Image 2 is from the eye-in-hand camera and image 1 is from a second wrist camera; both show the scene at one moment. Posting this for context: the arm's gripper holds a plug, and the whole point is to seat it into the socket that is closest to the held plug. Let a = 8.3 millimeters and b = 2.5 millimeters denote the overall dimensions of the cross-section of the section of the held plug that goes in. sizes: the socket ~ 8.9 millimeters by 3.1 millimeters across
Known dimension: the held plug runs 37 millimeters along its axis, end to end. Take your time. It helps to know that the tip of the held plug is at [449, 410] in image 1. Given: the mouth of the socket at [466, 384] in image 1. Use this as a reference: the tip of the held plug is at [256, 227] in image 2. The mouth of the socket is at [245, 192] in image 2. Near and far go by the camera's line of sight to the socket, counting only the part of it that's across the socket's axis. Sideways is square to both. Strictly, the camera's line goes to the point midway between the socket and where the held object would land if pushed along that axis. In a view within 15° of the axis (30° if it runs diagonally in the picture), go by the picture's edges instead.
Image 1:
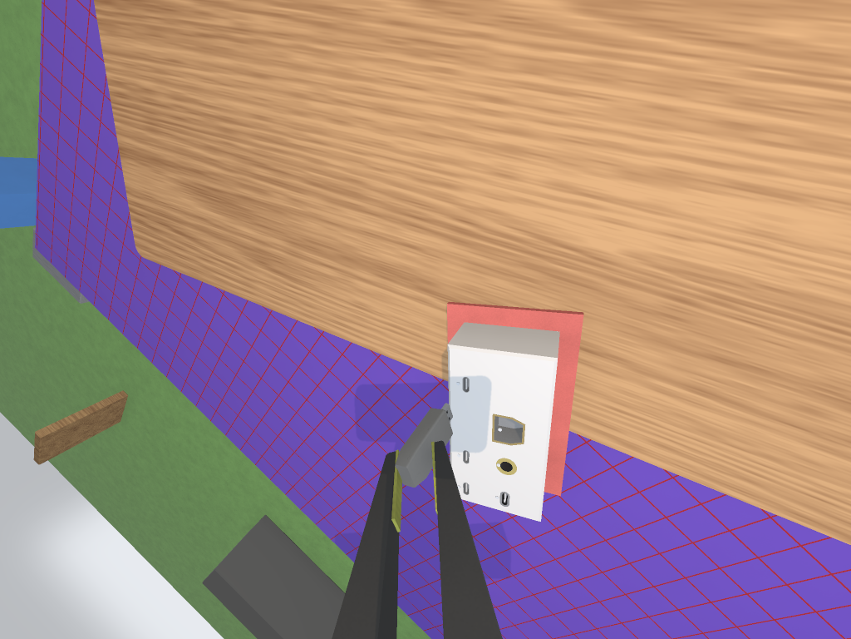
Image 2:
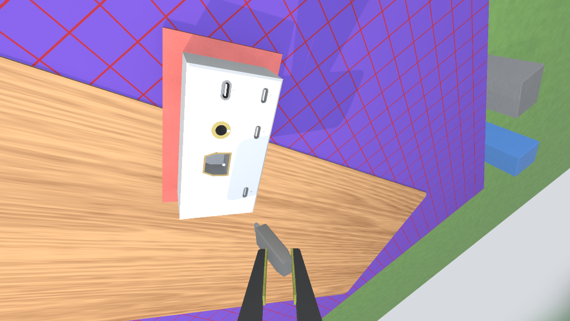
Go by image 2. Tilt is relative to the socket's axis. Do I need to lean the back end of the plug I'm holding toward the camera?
No.
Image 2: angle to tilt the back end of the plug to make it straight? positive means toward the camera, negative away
-4°
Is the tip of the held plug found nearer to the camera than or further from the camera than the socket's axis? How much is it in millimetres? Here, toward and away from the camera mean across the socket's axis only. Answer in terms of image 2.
further, 4.1 mm
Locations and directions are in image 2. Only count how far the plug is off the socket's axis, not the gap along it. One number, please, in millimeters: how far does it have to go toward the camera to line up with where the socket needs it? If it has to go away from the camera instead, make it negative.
+4.1 mm
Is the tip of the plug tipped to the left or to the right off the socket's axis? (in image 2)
left
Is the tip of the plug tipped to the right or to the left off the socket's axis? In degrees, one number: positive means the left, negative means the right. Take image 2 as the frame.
11
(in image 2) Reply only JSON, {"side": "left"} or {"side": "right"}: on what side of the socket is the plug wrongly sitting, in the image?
{"side": "left"}
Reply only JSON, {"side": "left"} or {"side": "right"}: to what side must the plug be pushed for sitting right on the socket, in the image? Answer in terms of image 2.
{"side": "right"}
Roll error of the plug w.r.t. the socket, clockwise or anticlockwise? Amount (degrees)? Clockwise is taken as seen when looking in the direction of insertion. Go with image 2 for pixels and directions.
anticlockwise, 12°
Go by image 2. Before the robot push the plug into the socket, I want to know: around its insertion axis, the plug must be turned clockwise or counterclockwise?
Clockwise
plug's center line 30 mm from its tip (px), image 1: [415, 461]
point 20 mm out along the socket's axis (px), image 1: [455, 405]
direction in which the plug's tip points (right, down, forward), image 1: [0.49, -0.46, 0.74]
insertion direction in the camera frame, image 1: [0.36, -0.35, 0.86]
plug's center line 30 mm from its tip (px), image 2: [280, 258]
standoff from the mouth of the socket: 30.6 mm
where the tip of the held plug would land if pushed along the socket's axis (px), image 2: [243, 197]
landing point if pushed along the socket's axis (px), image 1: [466, 376]
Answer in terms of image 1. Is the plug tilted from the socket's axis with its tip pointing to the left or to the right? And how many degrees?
right, 4°
